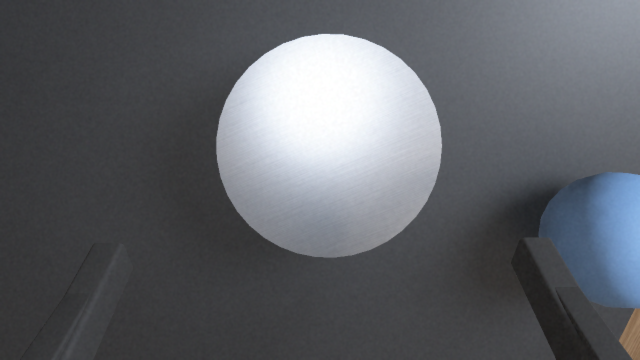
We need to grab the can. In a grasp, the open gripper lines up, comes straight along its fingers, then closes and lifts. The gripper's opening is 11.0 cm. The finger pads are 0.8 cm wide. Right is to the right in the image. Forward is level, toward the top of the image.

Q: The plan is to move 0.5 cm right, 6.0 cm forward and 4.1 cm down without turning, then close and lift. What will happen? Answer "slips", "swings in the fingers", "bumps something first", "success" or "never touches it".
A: never touches it

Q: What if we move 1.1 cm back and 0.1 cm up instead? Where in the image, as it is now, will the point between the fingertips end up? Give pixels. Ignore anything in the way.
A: (321, 290)

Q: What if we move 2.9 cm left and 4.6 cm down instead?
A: (247, 208)

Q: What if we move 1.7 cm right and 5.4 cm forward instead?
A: (388, 58)

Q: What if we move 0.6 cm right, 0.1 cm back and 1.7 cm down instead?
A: (340, 235)
